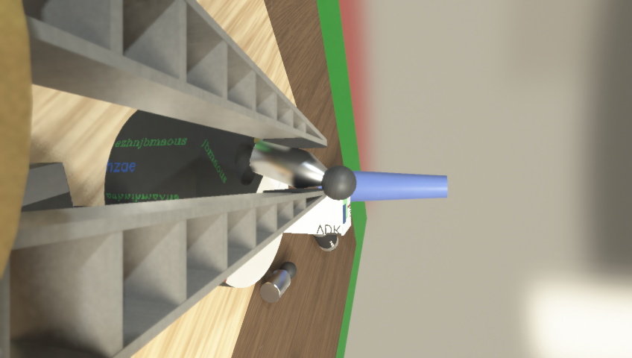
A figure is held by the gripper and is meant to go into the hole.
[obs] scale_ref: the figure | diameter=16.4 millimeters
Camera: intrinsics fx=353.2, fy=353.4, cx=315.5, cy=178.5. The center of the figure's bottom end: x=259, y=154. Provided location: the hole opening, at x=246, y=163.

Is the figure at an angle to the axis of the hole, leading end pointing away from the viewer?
Yes
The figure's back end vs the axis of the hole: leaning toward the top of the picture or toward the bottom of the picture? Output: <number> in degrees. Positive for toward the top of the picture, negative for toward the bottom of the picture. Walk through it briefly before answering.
Leading end at x=259, y=154
30 mm back along its center line: x=320, y=176
If it were straight, that would be at x=324, y=153
The difference has a component of 22.8 px toward the bottom of the picture
At about 2.37 px/mm, that's 22.8 / 2.37 = 9.6 mm
Its back end leans asin(9.6 / 30) = 19° that way, so its leading end points toward the top of the picture
Answer: -19
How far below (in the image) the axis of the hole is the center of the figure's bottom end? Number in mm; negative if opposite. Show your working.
Leading end at x=259, y=154, hole at x=246, y=163
Gap along the axis ≈ 5.8 mm
Pushed straight in, it lands at x=247, y=154
Its miss has a component of 8.9 px toward the top of the picture
Scale that way ≈ 2.23 px/mm
Offset = 8.9 / 2.23 = 4.0 mm
Answer: -4.0
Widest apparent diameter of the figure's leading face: 34 px
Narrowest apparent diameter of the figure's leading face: 16 px
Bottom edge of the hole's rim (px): x=246, y=185
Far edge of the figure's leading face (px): x=267, y=155
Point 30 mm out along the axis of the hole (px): x=310, y=162
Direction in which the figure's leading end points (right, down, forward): [-0.90, -0.32, 0.30]
